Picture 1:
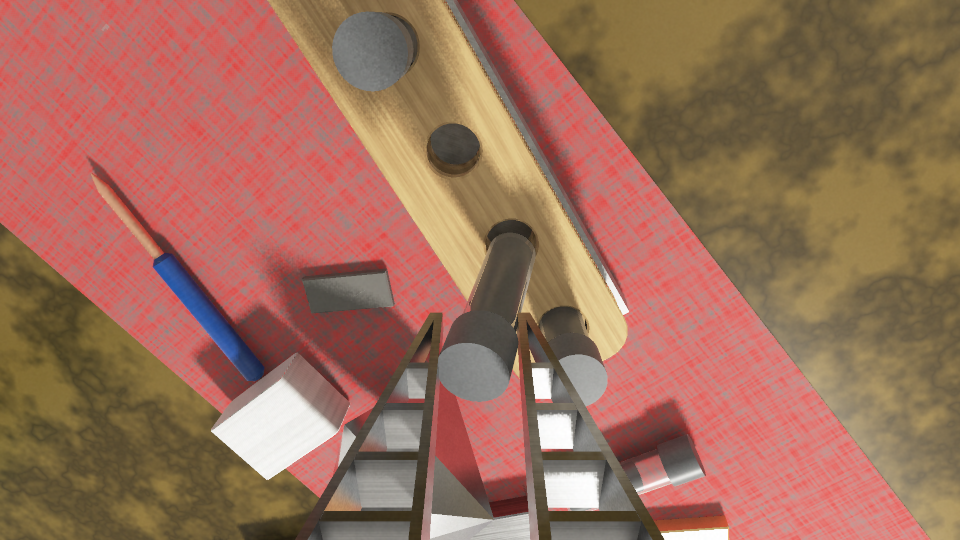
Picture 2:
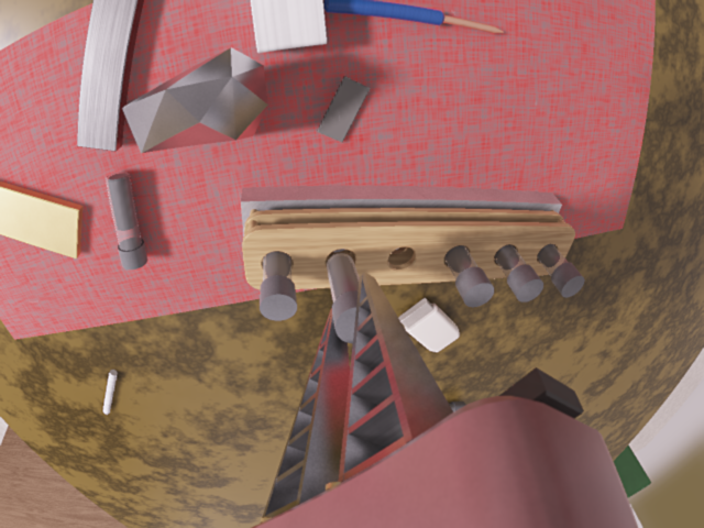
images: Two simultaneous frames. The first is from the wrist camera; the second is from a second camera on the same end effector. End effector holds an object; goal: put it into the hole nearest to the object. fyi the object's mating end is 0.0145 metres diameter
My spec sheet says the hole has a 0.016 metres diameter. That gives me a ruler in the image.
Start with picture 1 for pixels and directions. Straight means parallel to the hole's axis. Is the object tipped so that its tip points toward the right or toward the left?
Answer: Its tip points toward the right.
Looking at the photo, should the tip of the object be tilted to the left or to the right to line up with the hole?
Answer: To the left.
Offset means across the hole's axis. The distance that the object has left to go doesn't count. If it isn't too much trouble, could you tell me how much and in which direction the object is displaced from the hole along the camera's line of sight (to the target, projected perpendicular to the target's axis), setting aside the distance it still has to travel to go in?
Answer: 1 mm away from the camera
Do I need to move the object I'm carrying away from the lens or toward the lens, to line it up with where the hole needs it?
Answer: I need to move it toward the lens.
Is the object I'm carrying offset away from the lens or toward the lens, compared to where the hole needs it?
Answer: It's offset away from the lens.
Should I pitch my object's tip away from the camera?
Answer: Yes.
